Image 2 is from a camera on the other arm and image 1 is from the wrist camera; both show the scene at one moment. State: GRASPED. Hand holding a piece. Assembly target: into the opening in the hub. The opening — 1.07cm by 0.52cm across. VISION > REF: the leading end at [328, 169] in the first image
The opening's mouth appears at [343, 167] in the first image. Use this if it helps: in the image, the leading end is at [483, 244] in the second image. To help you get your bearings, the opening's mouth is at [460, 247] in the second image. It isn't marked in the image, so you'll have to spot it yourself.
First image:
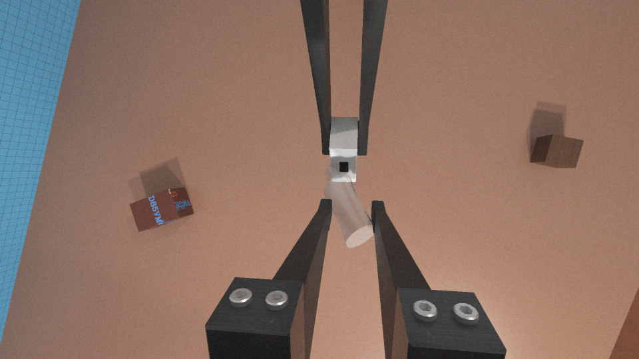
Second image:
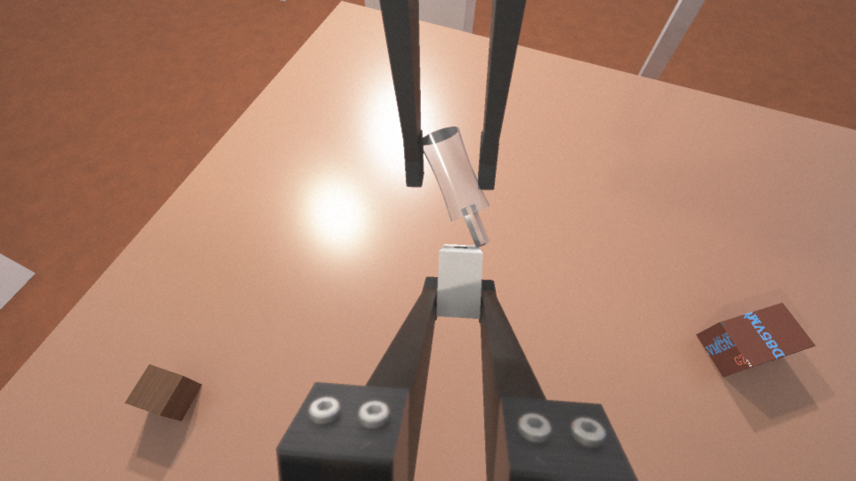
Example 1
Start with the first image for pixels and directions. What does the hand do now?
Swing the piece's tail end 25° left and 2° farther from the camera, pivoting on its leading end. Roll it 14° counterclockwise, as seen from its tail end. Shift the piece 8.6 mm right and 1.3 mm closer to the camera. Then slide it straight in.

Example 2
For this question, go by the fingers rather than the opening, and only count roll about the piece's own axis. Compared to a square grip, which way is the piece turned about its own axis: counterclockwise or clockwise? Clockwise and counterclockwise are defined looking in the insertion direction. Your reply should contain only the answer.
Clockwise

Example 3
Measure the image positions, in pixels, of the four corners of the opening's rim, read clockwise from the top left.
[339, 161], [348, 162], [348, 172], [339, 172]

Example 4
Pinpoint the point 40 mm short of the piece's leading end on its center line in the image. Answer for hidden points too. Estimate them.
[356, 228]

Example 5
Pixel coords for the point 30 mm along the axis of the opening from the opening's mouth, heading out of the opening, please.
[341, 214]

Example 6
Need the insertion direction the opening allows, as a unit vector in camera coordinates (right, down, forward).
[0.08, -0.85, 0.52]

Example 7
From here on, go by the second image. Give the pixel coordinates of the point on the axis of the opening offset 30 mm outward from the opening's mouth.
[464, 169]

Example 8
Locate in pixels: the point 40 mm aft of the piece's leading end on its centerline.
[444, 148]

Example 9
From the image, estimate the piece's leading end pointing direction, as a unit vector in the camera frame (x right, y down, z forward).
[0.38, 0.93, 0.02]

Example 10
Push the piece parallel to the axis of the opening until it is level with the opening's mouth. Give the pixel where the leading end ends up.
[483, 248]

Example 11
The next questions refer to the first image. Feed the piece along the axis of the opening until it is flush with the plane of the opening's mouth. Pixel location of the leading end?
[329, 167]
